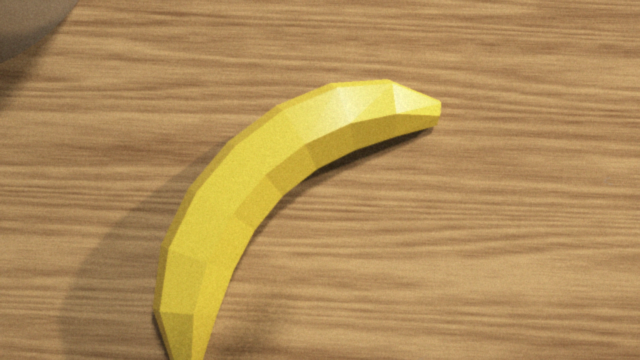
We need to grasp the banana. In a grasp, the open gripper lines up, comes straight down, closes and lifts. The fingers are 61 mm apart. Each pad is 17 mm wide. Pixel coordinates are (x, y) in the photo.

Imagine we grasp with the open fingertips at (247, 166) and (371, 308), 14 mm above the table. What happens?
A finger hits the banana on the way in.
